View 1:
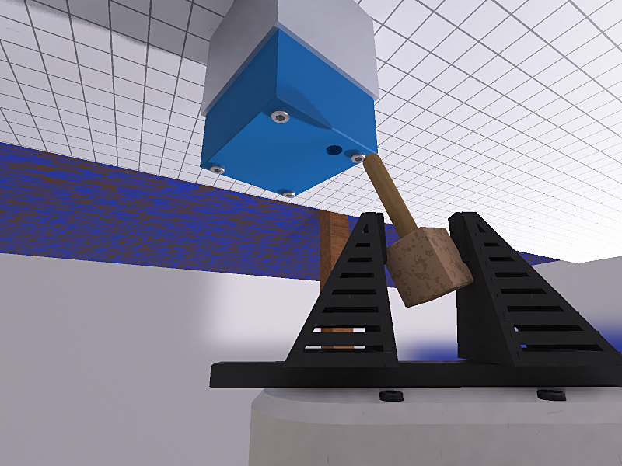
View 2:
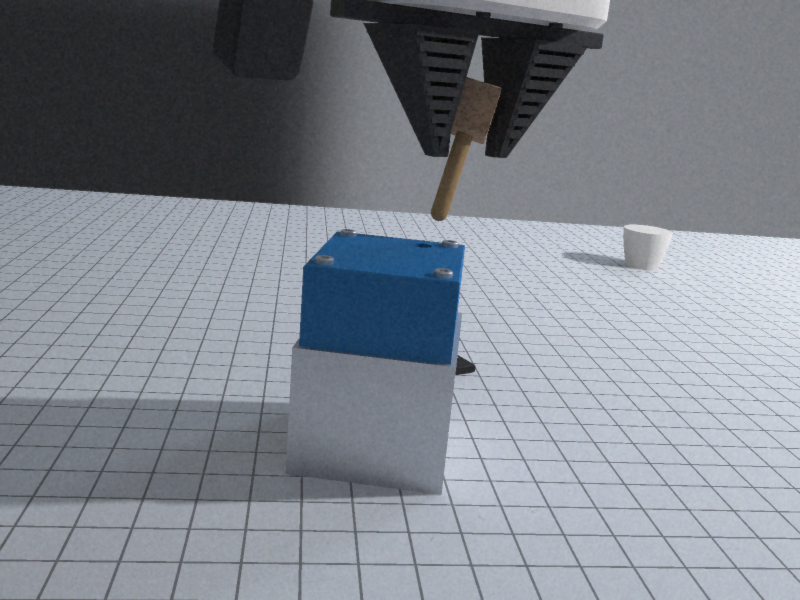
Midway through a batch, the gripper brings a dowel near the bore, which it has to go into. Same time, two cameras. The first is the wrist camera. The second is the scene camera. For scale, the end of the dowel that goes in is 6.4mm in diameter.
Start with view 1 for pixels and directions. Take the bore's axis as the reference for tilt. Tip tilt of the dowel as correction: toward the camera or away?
As correction, the tip should be tilted 1.9° toward the camera.
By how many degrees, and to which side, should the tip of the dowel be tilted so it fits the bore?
20.1° to the right
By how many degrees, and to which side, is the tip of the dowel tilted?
20.1° to the left
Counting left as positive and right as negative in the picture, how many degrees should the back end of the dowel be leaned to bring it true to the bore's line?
20.1°
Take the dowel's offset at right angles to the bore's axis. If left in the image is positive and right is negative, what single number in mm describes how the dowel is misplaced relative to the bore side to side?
-12 mm
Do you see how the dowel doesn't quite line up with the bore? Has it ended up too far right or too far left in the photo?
It's ended up too far right.
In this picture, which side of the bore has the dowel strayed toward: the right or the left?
It has strayed toward the right.
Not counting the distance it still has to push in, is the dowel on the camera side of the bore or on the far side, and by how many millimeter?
On the camera side, 6 mm.
